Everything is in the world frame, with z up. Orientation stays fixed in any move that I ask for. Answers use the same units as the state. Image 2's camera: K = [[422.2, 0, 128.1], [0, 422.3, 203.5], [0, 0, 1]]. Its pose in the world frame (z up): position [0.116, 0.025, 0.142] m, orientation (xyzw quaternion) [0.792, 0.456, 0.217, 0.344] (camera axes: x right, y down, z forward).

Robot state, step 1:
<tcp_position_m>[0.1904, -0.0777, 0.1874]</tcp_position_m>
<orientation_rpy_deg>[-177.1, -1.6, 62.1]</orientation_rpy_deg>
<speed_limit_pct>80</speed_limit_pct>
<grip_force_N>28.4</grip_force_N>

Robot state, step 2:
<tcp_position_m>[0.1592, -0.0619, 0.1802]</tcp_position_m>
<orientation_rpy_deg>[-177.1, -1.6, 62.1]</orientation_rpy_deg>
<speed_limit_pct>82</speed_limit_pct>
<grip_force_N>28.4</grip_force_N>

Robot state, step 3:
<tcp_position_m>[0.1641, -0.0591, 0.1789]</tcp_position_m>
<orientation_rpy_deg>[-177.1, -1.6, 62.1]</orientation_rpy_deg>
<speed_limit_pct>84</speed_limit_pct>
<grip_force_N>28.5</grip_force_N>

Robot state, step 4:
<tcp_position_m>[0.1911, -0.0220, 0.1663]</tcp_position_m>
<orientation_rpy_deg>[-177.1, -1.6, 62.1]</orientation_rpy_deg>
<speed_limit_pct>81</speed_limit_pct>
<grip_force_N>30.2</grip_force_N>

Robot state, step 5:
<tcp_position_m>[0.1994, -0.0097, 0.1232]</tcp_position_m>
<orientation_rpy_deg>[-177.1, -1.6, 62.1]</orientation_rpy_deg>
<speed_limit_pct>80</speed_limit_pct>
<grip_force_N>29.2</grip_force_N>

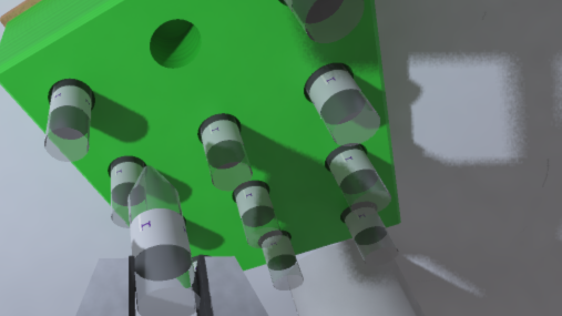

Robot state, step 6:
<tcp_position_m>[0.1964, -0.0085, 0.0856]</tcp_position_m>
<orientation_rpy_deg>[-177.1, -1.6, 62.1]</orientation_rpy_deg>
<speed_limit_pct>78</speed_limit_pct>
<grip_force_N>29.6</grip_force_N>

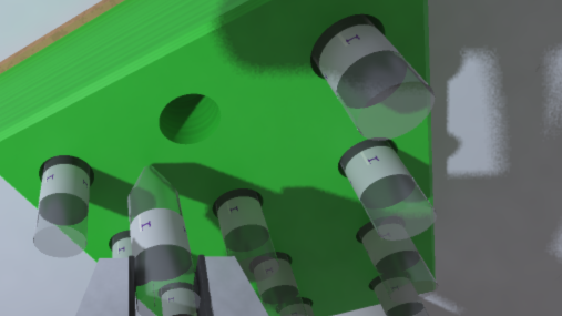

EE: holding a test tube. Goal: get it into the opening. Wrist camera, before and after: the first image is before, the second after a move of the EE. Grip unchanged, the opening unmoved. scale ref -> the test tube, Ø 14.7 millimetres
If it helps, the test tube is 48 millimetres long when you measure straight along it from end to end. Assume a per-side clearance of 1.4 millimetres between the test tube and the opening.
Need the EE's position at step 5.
[0.1994, -0.0097, 0.1232]
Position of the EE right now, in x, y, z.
[0.1964, -0.0085, 0.0856]
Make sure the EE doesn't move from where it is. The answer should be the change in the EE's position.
[0.0000, 0.0000, 0.0000]
